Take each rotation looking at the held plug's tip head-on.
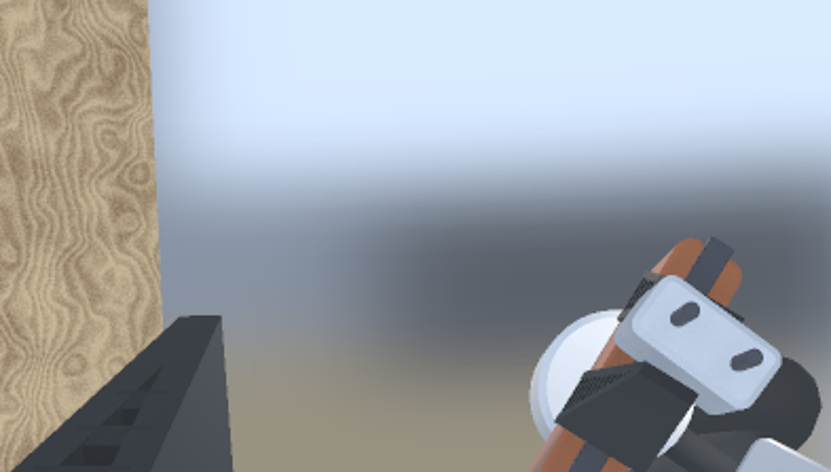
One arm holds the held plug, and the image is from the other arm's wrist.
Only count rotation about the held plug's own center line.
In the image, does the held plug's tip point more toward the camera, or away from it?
Toward

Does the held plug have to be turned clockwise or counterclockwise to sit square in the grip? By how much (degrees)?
Counterclockwise, 5°
